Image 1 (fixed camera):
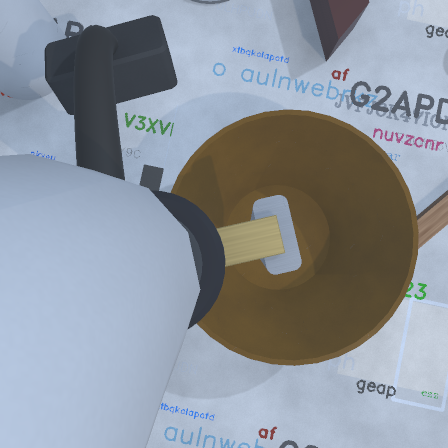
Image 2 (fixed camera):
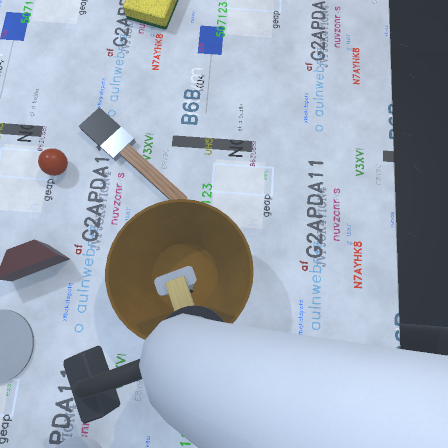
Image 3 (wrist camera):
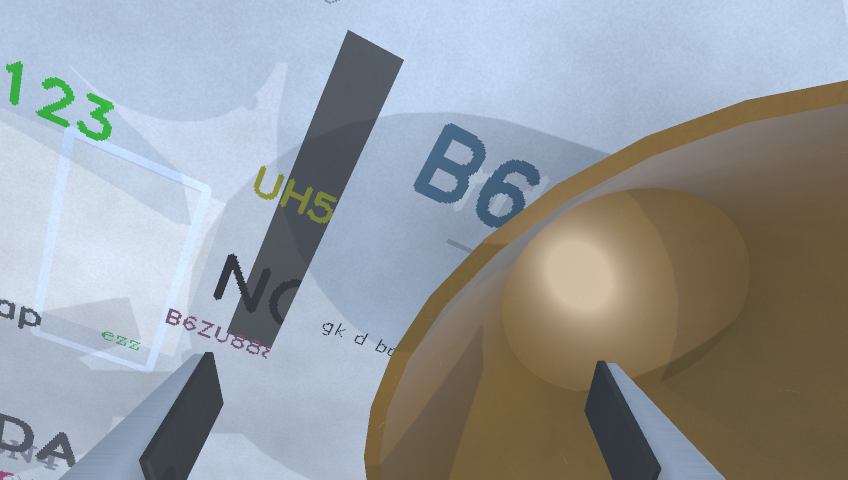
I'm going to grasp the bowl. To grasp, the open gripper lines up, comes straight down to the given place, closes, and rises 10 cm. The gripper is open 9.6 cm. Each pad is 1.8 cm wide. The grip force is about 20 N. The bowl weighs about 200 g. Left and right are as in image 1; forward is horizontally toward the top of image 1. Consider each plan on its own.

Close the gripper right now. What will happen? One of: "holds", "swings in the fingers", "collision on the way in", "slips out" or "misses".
swings in the fingers

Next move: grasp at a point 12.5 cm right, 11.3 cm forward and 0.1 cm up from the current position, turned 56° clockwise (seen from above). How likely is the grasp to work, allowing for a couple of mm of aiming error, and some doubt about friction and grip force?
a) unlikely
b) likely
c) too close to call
a

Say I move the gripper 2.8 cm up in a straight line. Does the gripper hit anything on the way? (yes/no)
no
